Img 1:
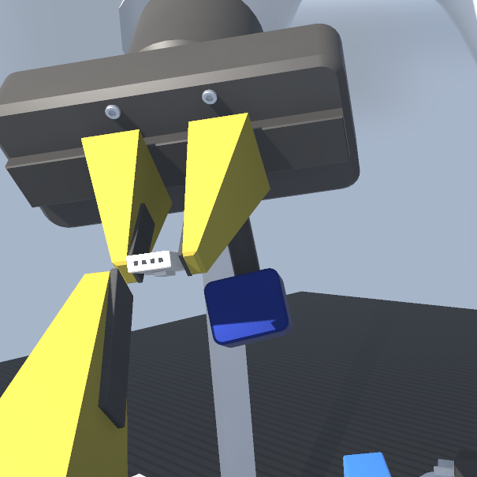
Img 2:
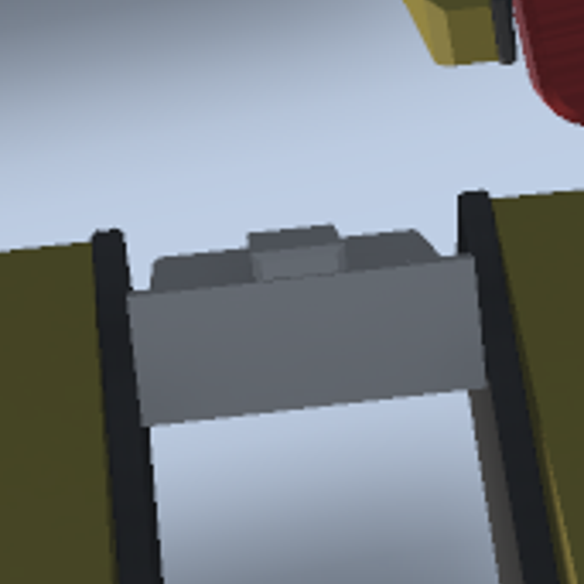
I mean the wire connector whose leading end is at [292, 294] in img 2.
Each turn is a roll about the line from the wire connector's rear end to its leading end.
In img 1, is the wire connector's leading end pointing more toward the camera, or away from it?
toward
